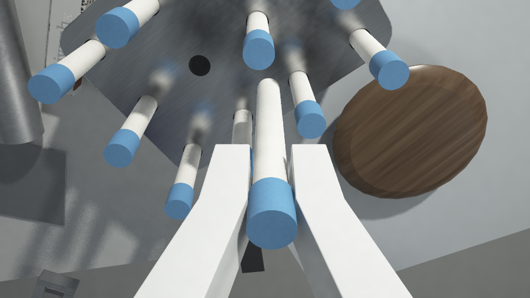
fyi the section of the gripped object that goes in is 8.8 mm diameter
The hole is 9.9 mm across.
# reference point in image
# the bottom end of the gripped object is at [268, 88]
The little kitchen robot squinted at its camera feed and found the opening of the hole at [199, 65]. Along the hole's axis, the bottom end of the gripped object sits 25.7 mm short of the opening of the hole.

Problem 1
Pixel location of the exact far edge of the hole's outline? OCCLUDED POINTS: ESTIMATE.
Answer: [198, 76]
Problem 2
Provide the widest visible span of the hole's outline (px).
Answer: 22 px
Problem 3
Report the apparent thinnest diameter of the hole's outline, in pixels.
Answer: 20 px
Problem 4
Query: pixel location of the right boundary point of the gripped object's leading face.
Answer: [278, 89]
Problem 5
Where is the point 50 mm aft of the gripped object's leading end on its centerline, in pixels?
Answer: [269, 150]
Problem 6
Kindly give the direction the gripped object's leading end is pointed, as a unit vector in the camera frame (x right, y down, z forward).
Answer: [0.00, -0.49, 0.87]
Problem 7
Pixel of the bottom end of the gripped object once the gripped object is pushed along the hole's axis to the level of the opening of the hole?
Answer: [266, 66]
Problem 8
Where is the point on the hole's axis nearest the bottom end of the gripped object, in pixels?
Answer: [191, 86]
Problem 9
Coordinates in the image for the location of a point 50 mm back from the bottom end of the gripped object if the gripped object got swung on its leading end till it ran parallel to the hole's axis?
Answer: [274, 154]
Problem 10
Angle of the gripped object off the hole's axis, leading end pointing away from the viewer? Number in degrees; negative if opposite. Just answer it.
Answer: 1
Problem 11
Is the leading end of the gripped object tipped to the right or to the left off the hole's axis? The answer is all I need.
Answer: Right
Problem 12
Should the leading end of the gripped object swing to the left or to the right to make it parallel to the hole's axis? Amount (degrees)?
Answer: Left, 2°
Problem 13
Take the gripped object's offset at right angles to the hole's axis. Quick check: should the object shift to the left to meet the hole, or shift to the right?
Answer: It should shift to the left.
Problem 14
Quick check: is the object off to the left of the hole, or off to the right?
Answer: It's off to the right.
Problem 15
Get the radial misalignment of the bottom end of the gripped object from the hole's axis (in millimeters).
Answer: 30.4 mm
